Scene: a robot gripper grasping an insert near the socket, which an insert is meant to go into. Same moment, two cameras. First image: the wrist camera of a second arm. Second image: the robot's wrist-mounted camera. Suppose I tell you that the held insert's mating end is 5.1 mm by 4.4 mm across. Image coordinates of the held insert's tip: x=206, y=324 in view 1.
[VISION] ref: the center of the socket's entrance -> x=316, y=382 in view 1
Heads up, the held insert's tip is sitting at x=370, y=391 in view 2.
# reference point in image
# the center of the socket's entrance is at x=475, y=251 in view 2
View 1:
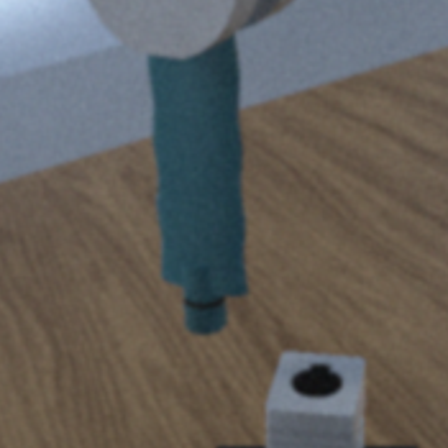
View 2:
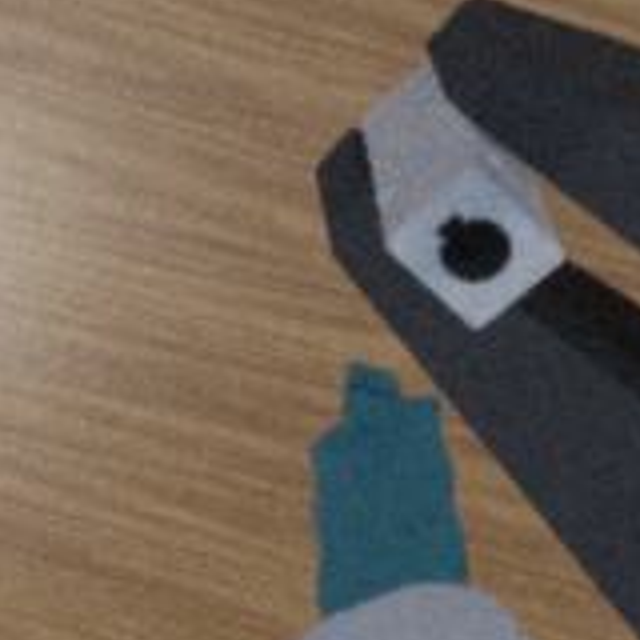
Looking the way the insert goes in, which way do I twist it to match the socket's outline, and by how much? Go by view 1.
Counterclockwise, 17°
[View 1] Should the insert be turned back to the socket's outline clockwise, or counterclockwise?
counterclockwise
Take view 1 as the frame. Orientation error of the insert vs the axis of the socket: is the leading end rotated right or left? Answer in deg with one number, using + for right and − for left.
1
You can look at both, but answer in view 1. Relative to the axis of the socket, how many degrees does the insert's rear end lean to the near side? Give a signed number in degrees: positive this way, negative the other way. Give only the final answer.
-1
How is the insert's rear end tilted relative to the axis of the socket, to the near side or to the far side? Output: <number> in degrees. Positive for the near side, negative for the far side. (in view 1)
-1
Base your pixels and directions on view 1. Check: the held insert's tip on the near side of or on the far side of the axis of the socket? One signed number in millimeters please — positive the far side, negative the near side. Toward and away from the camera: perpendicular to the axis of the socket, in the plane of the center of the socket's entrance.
2
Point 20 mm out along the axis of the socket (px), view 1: x=317, y=206
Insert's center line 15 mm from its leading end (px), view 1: x=199, y=189
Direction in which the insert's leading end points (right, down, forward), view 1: [0.01, 0.95, 0.31]
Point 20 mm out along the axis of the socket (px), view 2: x=521, y=404
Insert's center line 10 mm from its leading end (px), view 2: x=379, y=474
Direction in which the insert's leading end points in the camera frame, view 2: [0.01, -0.40, 0.92]
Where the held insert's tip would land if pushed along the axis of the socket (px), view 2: x=364, y=346
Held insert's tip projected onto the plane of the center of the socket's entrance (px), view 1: x=207, y=374
